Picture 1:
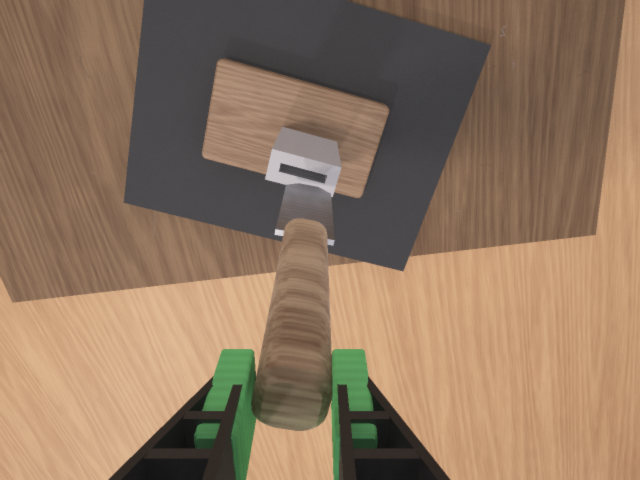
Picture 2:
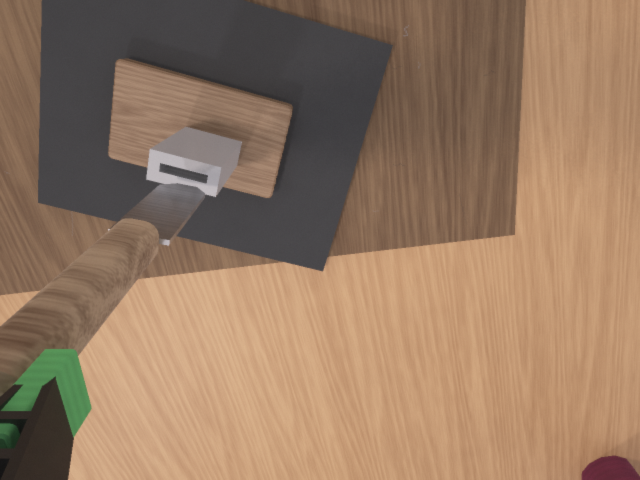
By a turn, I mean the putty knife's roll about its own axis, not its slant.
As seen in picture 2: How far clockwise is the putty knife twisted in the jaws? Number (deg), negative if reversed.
+11.6
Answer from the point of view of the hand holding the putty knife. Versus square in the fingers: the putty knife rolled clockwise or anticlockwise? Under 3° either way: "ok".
clockwise
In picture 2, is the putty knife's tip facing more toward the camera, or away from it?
away
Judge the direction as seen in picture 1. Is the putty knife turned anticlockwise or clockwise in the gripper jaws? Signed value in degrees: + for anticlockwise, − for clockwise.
-11.6
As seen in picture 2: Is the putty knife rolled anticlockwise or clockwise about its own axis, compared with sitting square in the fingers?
clockwise
